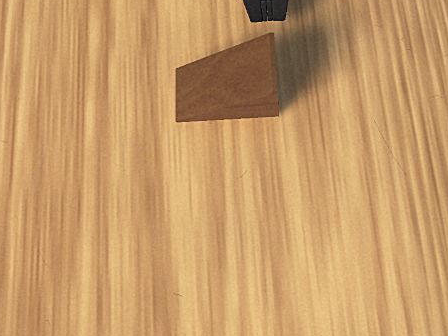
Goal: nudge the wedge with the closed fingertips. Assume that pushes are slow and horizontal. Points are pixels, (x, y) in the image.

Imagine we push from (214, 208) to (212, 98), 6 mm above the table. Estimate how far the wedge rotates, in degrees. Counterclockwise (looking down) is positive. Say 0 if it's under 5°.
-33
